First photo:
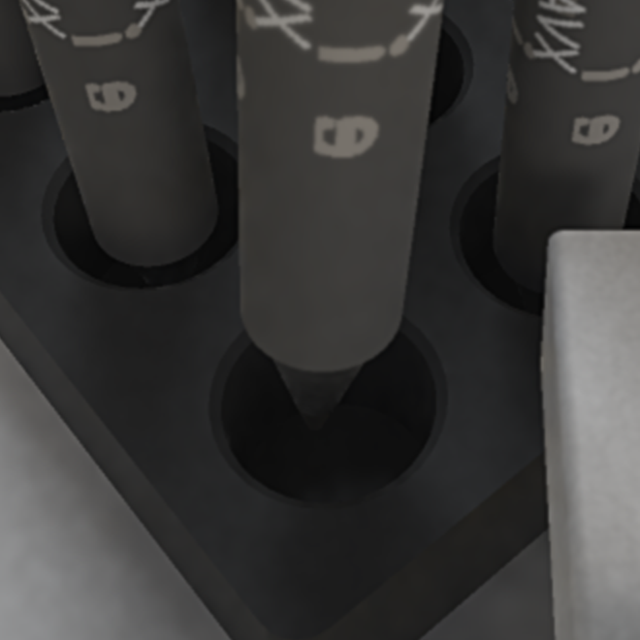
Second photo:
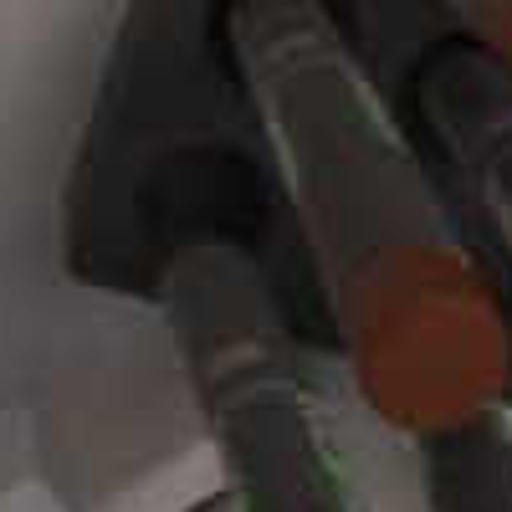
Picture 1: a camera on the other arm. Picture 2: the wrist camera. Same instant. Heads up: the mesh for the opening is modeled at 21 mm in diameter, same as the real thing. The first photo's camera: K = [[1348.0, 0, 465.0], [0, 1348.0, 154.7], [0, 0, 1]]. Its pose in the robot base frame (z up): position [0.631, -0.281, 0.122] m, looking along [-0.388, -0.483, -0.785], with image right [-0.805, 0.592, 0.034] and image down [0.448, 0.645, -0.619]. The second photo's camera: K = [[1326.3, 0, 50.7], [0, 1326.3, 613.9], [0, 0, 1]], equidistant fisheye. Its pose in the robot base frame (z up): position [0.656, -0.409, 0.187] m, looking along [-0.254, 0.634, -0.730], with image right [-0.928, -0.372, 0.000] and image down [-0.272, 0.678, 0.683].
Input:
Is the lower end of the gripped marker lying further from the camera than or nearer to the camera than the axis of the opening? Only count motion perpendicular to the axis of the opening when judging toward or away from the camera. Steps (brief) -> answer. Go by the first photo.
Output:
The first photo: leading end at (314, 424), opening at (329, 396)
The second photo: leading end at (181, 222), opening at (206, 210)
Let g be the gap along the axis, d the offset away from the first photo's camera, and s the offset to the right in the first photo
s ≈ -1.6 mm
In the first photo it looks -2.5 mm out along the axis: 0.47 g + 0.88 d + 0.01 s = -2.5
In the second photo it looks 1.0 mm out along the axis: 0.44 g - 0.39 d + 0.81 s = 1.0
Solving: g = 1.8 mm, d = -3.8 mm
So: Nearer
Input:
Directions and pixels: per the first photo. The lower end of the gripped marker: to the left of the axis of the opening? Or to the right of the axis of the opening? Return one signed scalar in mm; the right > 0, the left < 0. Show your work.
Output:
Leading end at (314, 424), opening at (329, 396)
Gap along the axis ≈ 1.9 mm
Pushed straight in, it lands at (315, 433)
Its miss has a component of 17.1 px to the left
Scale that way ≈ 10.5 px/mm
Offset = 17.1 / 10.5 = 1.6 mm
So: -1.6
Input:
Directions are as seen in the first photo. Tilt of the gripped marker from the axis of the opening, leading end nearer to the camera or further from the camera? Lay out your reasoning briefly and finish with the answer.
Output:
If it were straight, the gripped marker would be seen about 27° from end-on
It's seen about 32° from end-on
Its rear end leans 32 - 27 = 5° further from the camera, so its leading end points nearer to the camera
So: Nearer
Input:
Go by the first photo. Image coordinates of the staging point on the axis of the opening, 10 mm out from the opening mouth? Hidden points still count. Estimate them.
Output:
(324, 343)
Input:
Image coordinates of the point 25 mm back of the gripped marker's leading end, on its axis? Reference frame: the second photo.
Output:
(216, 307)
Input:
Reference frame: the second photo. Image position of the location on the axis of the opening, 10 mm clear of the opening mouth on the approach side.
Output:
(213, 239)
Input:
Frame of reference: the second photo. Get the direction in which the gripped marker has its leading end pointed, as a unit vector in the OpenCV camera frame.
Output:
[-0.11, -0.69, 0.71]
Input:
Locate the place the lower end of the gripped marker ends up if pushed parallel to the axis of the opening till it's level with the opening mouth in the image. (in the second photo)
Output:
(180, 216)
